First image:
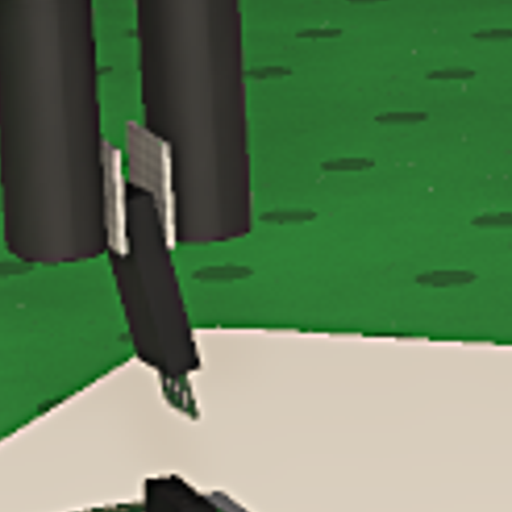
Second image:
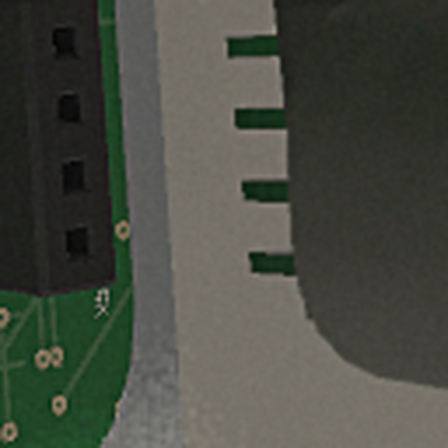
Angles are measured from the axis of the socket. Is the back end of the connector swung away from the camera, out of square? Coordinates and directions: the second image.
No

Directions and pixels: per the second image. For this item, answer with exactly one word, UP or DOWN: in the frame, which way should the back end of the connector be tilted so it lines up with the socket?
DOWN

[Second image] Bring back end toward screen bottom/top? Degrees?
Toward screen bottom, 3°

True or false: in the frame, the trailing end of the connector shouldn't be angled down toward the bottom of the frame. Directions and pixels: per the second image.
False

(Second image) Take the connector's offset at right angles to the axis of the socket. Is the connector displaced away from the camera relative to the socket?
Yes
